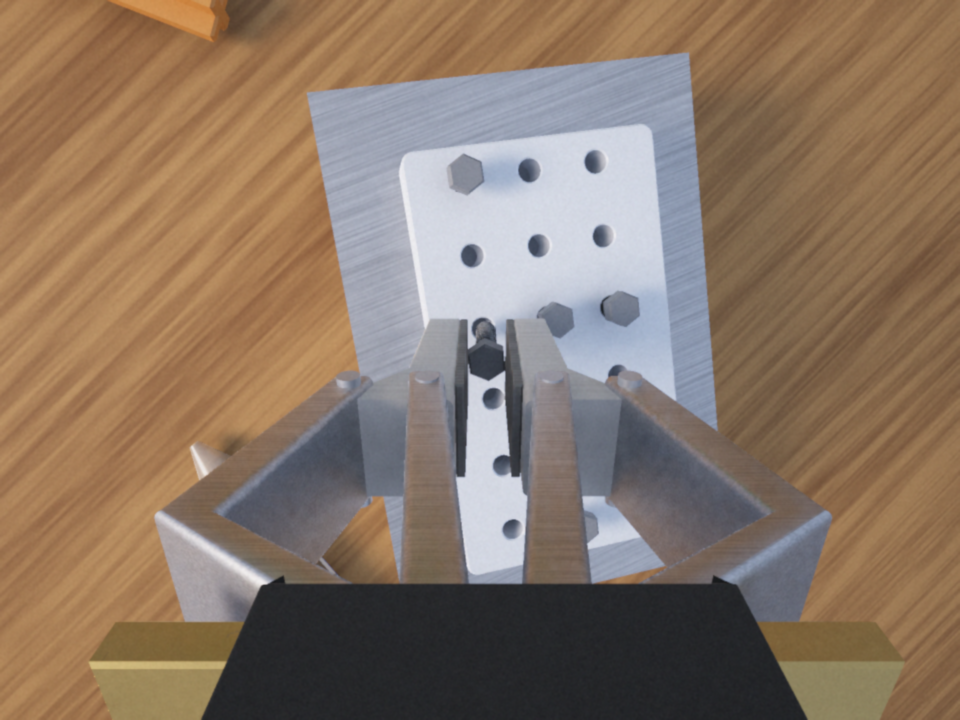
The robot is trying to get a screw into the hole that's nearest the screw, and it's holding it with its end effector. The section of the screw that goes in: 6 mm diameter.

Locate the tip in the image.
(485, 330)
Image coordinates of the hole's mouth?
(483, 328)
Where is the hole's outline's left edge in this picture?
(472, 329)
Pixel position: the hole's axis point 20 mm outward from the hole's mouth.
(496, 336)
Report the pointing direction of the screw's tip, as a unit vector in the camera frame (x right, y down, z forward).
[0.00, -0.42, 0.91]
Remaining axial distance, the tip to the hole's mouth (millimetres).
Hard to tell when looking along the axis: about 0 to 18 mm. A look from the side would help.
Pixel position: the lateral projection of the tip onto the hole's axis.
(485, 330)
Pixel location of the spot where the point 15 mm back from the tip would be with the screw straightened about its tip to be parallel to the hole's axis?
(495, 335)
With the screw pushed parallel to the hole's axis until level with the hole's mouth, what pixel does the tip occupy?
(483, 329)
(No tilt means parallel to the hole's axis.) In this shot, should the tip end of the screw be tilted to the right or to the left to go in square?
It should be tilted to the left.
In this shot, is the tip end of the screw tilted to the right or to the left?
It's tilted to the right.
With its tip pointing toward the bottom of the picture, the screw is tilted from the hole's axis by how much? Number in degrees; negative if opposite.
-16
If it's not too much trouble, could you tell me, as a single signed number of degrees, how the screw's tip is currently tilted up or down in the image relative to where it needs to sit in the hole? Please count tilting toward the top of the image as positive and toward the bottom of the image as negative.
+16°
